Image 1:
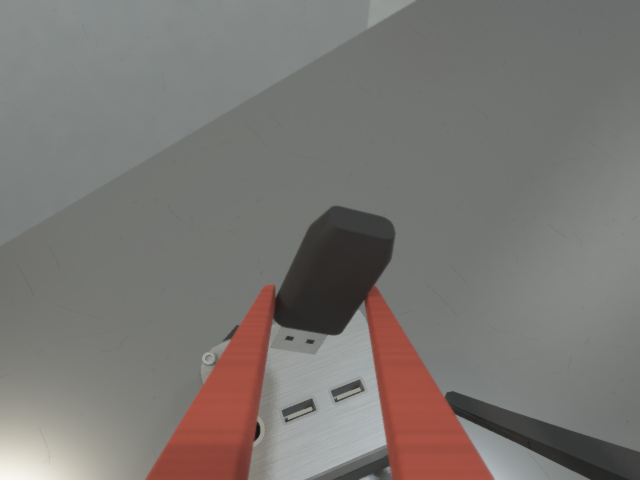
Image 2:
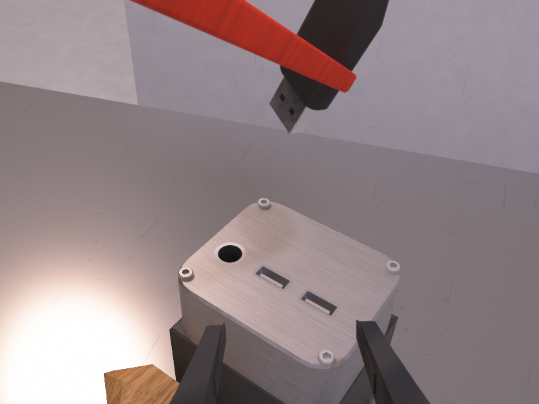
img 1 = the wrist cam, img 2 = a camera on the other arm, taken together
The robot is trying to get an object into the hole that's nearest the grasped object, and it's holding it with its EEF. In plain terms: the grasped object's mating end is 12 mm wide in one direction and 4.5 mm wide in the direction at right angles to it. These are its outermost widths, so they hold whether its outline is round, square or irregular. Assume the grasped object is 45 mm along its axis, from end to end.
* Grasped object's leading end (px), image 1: (292, 344)
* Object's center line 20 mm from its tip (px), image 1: (319, 298)
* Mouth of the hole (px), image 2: (272, 277)
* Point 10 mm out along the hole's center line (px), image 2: (273, 258)
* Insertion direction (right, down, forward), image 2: [-0.03, 0.75, 0.66]
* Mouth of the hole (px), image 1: (299, 410)
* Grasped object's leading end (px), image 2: (284, 118)
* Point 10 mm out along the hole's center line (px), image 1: (298, 403)
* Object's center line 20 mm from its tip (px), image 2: (316, 64)

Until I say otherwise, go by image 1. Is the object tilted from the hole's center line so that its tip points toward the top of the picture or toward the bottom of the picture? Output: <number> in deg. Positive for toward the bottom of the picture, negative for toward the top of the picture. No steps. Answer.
13

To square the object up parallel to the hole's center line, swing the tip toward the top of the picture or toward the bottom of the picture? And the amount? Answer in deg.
13 degrees up
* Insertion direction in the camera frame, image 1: [-0.02, 0.52, 0.85]

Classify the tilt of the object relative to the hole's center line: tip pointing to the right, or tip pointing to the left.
Left

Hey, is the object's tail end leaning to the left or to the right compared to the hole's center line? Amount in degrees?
19 degrees right
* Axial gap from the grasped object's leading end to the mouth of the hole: 67.2 mm
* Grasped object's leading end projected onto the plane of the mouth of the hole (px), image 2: (274, 275)
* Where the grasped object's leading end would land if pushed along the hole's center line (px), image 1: (298, 407)

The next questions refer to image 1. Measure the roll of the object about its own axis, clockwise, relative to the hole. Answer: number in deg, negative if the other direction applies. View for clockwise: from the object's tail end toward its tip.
22

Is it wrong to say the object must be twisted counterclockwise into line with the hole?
No
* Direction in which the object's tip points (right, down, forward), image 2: [-0.39, 0.58, 0.71]
